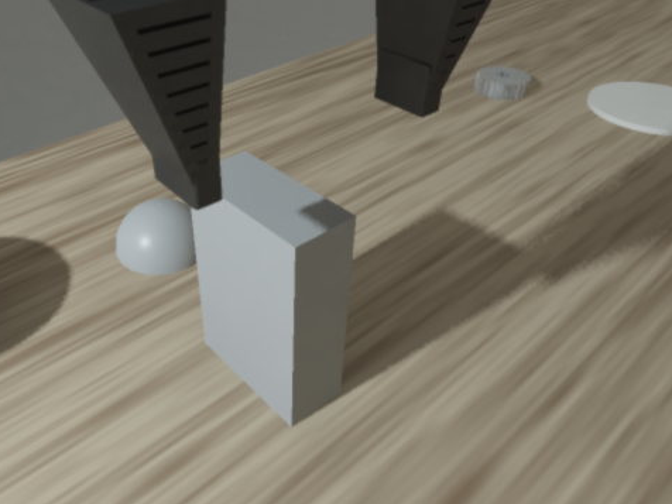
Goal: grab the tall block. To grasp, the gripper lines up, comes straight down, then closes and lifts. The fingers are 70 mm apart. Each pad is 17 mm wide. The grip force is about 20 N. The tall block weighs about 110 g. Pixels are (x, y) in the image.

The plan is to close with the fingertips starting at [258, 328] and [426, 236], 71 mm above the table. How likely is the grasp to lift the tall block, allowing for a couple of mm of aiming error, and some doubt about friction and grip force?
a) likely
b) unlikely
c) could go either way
c
